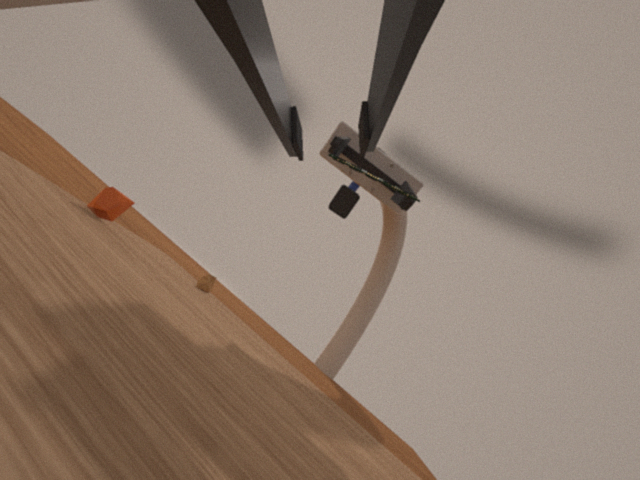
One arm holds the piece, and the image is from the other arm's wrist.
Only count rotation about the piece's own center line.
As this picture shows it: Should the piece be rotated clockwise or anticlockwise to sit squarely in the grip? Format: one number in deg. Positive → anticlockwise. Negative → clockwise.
-10
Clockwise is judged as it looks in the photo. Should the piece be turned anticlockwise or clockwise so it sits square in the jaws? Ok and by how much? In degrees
clockwise, 10 degrees
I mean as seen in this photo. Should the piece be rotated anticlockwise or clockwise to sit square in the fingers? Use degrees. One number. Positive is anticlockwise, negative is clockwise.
-10
